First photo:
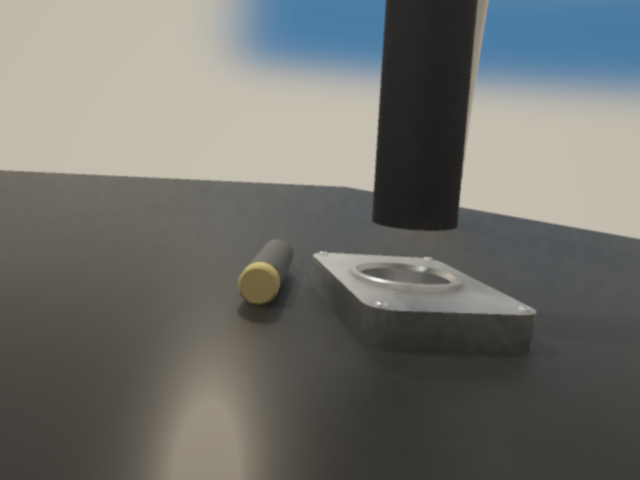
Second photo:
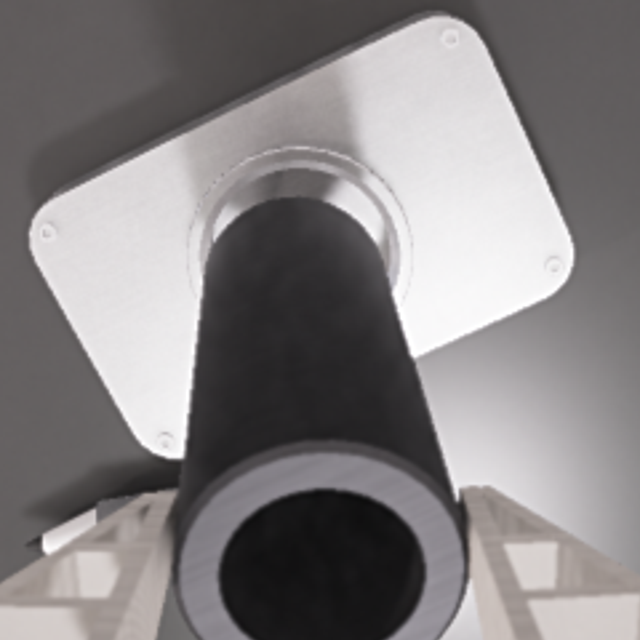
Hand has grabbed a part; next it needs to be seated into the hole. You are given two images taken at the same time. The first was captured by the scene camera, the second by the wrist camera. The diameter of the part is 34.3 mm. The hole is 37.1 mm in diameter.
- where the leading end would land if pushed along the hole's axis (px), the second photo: x=296, y=254
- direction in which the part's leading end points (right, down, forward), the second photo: [-0.05, -0.32, 0.95]

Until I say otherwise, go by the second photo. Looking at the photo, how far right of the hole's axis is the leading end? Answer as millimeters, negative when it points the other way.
-0.7

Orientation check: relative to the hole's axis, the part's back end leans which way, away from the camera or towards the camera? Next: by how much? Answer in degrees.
2° away

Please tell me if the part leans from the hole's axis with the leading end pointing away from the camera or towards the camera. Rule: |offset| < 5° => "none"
none
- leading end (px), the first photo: x=414, y=223
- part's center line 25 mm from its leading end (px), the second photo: x=299, y=335
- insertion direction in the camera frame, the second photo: [0.00, -0.29, 0.96]

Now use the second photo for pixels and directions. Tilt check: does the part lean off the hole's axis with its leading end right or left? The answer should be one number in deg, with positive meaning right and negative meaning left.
-3

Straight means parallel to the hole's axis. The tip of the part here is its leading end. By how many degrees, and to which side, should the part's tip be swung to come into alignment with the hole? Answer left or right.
3 degrees, right
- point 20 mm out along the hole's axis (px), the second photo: x=297, y=289
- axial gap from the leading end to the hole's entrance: 20.6 mm
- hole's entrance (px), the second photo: x=299, y=259
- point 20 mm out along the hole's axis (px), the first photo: x=411, y=224
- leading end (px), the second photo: x=294, y=285

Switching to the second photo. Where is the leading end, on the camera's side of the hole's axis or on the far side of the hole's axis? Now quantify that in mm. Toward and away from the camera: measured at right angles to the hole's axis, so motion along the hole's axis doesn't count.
1.1 mm to the camera's side

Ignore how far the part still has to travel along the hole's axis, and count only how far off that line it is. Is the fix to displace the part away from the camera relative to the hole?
Yes
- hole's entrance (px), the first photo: x=405, y=272
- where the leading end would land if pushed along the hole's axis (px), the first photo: x=408, y=272

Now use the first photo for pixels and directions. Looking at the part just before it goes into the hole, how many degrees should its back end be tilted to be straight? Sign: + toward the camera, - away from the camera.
-3°

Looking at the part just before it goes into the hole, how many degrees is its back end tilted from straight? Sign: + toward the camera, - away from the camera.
+3°
